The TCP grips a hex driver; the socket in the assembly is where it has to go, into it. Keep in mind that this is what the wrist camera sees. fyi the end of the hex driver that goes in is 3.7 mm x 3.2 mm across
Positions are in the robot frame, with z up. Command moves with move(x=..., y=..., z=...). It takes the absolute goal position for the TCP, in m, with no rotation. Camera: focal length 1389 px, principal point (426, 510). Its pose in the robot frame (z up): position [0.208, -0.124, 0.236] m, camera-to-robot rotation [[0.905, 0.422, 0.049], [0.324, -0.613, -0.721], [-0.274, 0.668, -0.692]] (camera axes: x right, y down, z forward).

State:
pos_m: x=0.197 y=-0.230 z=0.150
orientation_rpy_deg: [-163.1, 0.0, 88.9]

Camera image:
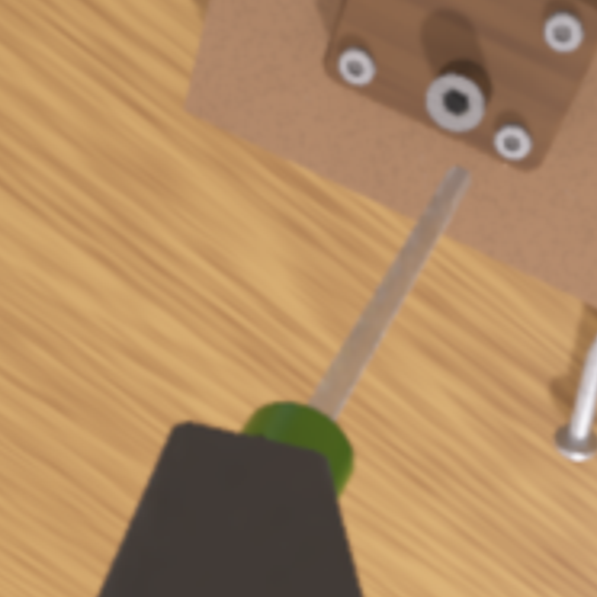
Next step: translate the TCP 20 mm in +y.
move(x=0.197, y=-0.210, z=0.150)

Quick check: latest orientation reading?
[-163.1, 0.0, 88.9]

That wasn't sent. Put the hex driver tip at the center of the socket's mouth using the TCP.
move(x=0.192, y=-0.227, z=0.139)
